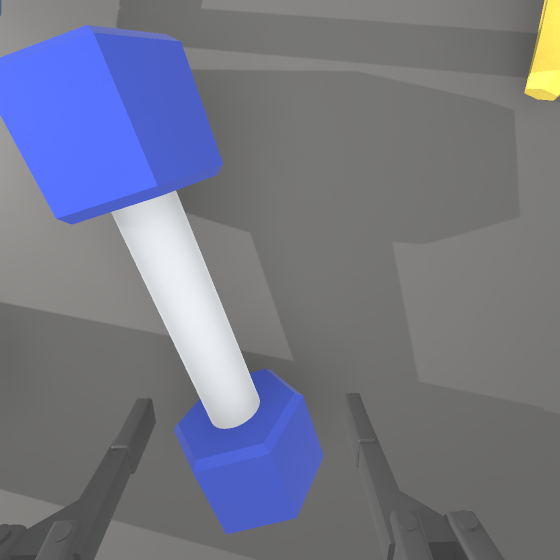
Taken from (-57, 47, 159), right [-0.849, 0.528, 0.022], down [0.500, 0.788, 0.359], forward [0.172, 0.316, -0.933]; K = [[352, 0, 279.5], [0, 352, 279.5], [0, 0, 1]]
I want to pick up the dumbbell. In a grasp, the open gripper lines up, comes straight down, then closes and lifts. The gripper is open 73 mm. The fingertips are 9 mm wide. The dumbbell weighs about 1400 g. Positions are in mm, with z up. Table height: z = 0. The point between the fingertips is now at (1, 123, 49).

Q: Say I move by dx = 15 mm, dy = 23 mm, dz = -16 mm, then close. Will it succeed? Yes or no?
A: No

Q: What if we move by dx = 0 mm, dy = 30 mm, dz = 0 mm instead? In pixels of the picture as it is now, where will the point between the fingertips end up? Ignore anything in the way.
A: (289, 457)

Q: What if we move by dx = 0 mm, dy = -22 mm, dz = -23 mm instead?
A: (223, 335)

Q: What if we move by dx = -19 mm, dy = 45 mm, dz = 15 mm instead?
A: (354, 492)

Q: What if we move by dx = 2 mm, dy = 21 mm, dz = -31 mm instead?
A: (272, 393)

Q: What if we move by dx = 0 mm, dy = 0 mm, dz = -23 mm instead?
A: (252, 372)

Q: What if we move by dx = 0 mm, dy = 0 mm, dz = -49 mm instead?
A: (255, 341)

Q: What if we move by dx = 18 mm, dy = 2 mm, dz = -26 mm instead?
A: (223, 388)

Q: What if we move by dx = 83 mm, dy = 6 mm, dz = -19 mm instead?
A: (115, 464)
